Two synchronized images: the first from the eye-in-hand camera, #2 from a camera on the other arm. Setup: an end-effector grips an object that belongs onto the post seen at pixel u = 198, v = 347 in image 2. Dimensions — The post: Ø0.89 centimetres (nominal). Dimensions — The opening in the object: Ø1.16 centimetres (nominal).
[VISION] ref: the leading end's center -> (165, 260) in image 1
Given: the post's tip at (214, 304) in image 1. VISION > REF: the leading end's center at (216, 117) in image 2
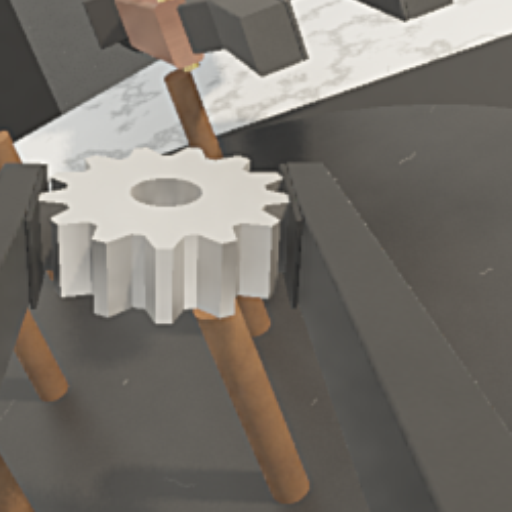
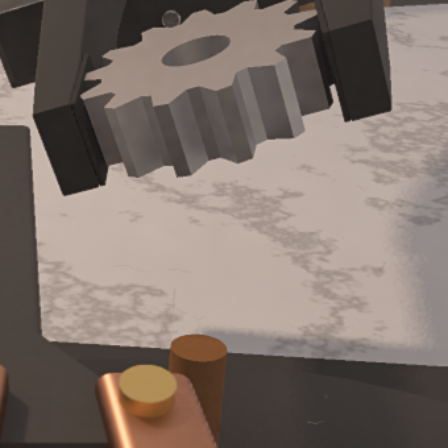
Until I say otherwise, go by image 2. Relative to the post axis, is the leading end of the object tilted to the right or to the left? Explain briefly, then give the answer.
Leading end at (216, 117)
10 mm back along its center line: (199, 63)
If it were straight, that would be at (220, 58)
The difference has a component of 20.8 px to the left
At about 6.17 px/mm, that's 20.8 / 6.17 = 3.4 mm
Its top leans asin(3.4 / 10) = 20° that way, so its leading end points to the right
So: Right
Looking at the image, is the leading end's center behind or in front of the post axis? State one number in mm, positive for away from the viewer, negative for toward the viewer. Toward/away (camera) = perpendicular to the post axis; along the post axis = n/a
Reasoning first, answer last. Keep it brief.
Image 2: leading end at (216, 117), post at (198, 347)
Image 1: leading end at (165, 260), post at (214, 304)
Let g be the gap along the axis, d the offset away from image 2's camera, and s the offset to the right in image 2
s ≈ -0.1 mm
In image 2 it looks 38.2 mm out along the axis: 0.88 g + 0.47 d = 38.2
In image 1 it looks 9.7 mm out along the axis: 0.82 g - 0.57 d + 0.11 s = 9.7
Solving: g = 29.7 mm, d = 25.7 mm
So: 25.7
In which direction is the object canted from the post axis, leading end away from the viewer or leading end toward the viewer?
Away
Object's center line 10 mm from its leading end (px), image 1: (166, 204)
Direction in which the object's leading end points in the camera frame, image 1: [0.00, 0.92, 0.39]
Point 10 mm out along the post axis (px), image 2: (203, 289)
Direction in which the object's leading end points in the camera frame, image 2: [0.32, 0.84, 0.44]
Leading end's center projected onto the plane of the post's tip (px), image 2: (203, 278)
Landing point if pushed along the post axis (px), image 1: (222, 390)
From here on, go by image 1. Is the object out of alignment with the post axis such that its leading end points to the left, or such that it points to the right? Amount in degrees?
Left, 21°
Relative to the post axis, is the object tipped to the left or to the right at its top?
Right
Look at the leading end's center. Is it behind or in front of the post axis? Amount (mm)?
In front, 25.1 mm
